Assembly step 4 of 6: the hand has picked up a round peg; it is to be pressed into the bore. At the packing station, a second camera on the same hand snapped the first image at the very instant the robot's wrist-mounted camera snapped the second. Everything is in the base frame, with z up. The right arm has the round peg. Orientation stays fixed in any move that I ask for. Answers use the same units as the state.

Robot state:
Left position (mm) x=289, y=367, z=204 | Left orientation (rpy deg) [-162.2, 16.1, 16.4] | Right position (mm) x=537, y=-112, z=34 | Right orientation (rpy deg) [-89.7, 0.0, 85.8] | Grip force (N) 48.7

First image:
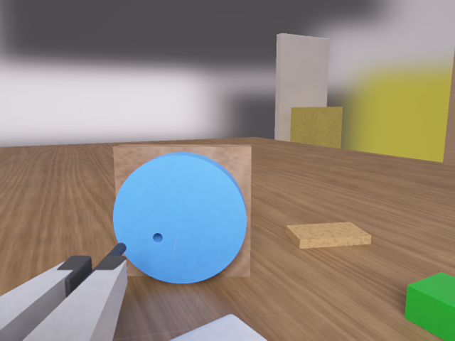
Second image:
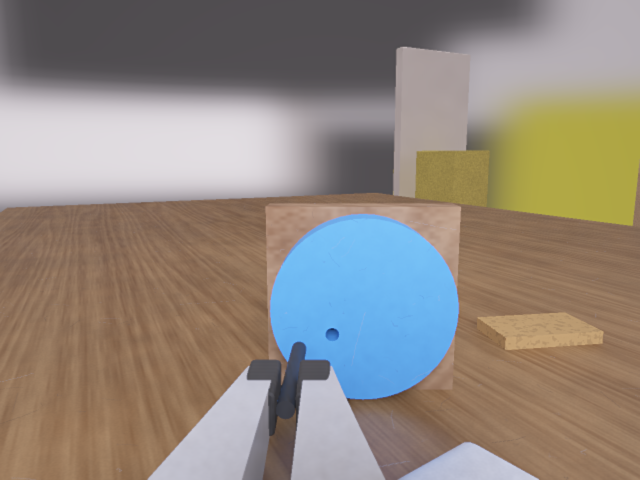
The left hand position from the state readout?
x=289, y=367, z=204
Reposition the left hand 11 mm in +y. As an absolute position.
x=289, y=378, z=204
